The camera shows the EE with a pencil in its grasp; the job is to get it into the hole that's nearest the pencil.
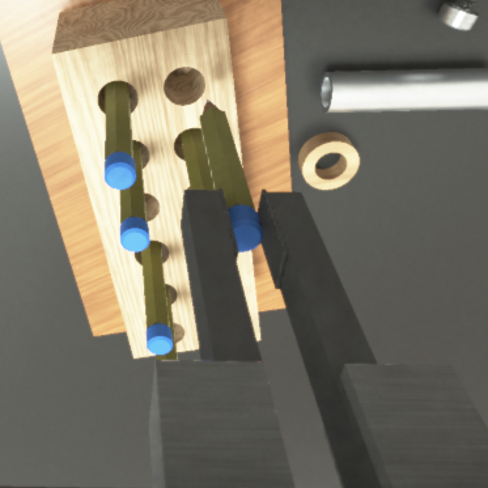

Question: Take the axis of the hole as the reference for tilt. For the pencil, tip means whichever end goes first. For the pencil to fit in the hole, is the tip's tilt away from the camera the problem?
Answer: Yes
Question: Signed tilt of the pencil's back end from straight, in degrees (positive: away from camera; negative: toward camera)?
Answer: -2°
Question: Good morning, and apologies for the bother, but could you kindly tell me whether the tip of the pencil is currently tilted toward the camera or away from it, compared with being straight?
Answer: Away
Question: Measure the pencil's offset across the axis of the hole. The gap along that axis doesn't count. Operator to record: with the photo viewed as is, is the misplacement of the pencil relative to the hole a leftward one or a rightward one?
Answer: Rightward
